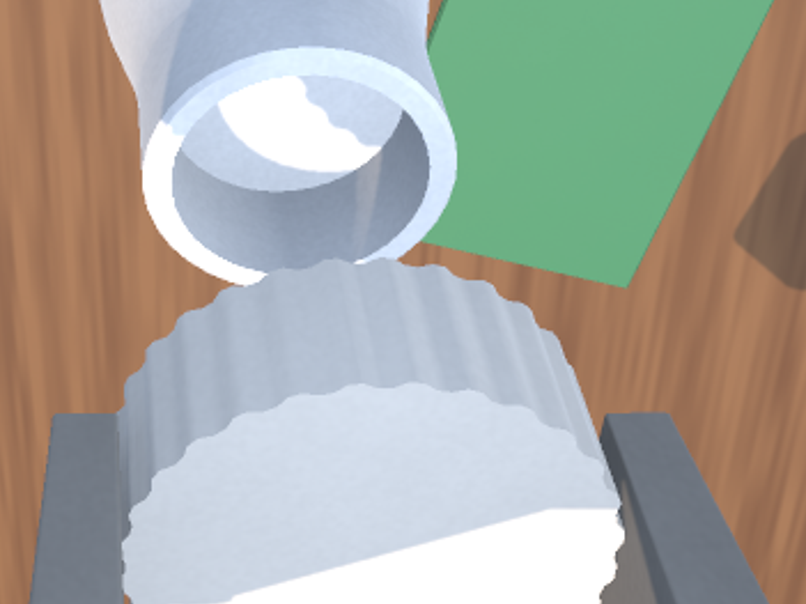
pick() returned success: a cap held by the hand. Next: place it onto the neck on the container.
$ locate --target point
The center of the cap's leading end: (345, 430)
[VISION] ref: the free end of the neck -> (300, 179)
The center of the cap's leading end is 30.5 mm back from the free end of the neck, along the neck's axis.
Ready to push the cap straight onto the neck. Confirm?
Yes. It's lined up and straight, so guide it straight on.
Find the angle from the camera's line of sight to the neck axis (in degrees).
41.8 degrees
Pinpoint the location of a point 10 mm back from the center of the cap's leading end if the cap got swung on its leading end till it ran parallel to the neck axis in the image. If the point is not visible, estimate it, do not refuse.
(365, 537)
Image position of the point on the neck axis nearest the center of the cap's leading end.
(347, 430)
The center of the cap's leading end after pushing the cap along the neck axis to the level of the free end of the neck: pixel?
(298, 178)
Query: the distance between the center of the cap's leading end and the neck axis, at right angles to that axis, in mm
0.2 mm
